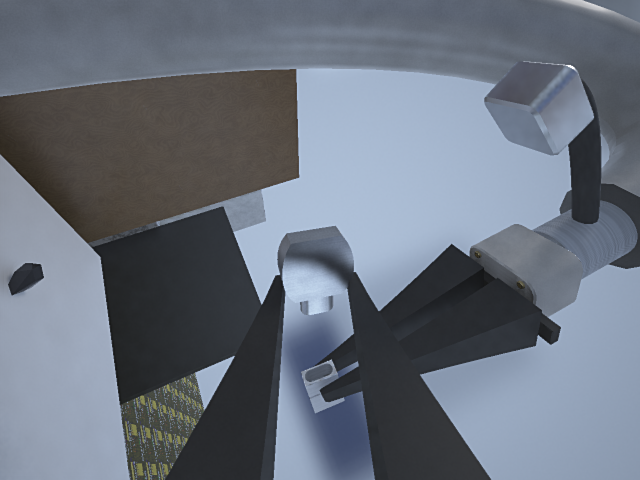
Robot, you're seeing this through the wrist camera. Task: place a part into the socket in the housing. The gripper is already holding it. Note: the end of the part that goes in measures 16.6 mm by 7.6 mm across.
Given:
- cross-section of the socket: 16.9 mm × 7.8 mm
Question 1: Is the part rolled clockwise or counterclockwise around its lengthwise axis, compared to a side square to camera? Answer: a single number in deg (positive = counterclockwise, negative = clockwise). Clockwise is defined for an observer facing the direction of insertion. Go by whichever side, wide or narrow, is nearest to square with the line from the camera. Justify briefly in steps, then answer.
Across its leading end, its midline runs from (301, 311) to (332, 305)
Square to the camera, that would run from (301, 309) to (332, 307)
So it's rolled about 14° counterclockwise
=> 14
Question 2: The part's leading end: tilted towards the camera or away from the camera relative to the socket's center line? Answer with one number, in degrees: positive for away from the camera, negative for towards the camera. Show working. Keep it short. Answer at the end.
If it were straight, the part would be seen about 44° from end-on
It's seen about 48° from end-on
Its back end leans 48 - 44 = 4° away from the camera, so its leading end points towards the camera
=> -4
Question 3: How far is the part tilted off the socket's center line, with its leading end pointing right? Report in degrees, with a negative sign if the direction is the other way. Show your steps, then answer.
Leading end at (317, 308)
30 mm back along its center line: (315, 258)
If it were straight, that would be at (304, 262)
The difference has a component of 11.1 px right
At about 2.23 px/mm, that's 11.1 / 2.23 = 5.0 mm
Its back end leans asin(5.0 / 30) = 10° that way, so its leading end points left
=> -10
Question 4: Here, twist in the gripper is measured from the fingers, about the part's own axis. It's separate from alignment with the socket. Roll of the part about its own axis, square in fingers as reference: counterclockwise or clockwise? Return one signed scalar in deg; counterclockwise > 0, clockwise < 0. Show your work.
Across its leading end, its midline runs from (301, 311) to (332, 305)
Square in the fingers, that would run from (301, 309) to (332, 307)
So it's rolled about 14° counterclockwise
=> 14
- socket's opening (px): (318, 372)
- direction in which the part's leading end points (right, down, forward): [0.03, 0.86, 0.51]
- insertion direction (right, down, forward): [0.18, 0.80, 0.58]
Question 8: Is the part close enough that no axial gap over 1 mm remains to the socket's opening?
no
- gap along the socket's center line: 49.4 mm
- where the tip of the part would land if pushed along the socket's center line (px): (332, 366)
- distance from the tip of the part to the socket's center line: 8.6 mm
